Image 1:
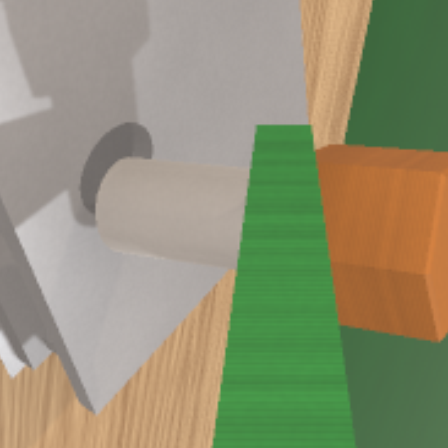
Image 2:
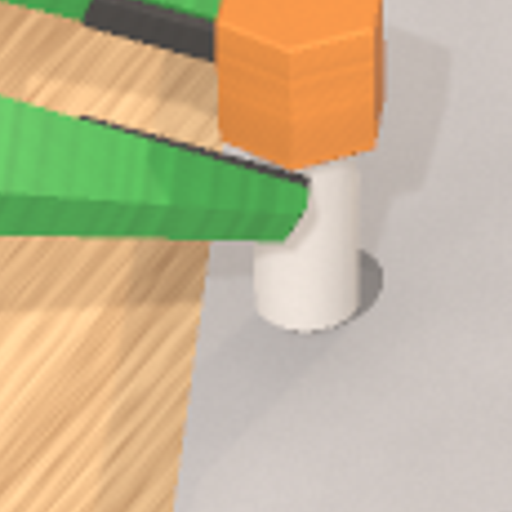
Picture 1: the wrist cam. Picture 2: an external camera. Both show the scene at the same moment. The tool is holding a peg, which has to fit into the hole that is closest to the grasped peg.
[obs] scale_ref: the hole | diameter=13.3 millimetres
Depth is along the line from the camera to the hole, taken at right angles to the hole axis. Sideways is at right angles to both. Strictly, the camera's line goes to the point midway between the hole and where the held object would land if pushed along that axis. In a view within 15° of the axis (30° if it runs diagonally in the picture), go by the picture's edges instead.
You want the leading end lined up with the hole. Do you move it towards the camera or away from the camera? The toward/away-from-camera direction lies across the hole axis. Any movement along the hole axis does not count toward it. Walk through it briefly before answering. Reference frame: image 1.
Image 1: leading end at [122, 204], hole at [118, 169]
Image 2: leading end at [307, 303], hole at [331, 287]
Let g be the gap along the axis, d the offset away from image 1's camera, and s the offset downward in image 1
s ≈ 3.7 mm
In image 1 it looks 2.7 mm out along the axis: 0.8 g + 0.6 d - 0.01 s = 2.7
In image 2 it looks -0.7 mm out along the axis: 0.7 g - 0.7 d - 0.12 s = -0.7
Solving: g = 1.8 mm, d = 2.2 mm
Answer: towards
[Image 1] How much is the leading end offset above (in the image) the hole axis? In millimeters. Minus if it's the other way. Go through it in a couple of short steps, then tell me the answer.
Leading end at [122, 204], hole at [118, 169]
Gap along the axis ≈ 1.8 mm
Pushed straight in, it lands at [112, 198]
Its miss has a component of 28.5 px down in the image
Scale that way ≈ 7.59 px/mm
Offset = 28.5 / 7.59 = 3.8 mm
Answer: -3.8
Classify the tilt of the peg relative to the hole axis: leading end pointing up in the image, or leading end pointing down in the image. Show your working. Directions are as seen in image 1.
Leading end at [122, 204]
30 mm back along its center line: [329, 229]
If it were straight, that would be at [308, 305]
The difference has a component of 76.4 px up in the image
At about 8.65 px/mm, that's 76.4 / 8.65 = 8.8 mm
Its rear end leans asin(8.8 / 30) = 17° that way, so its leading end points down in the image
Answer: down
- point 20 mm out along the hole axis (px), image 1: [236, 230]
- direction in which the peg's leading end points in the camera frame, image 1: [-0.89, -0.05, 0.45]
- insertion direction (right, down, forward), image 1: [-0.81, -0.34, 0.47]
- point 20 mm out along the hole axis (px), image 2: [286, 180]
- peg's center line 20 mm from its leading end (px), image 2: [304, 172]
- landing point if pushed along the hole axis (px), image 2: [311, 312]
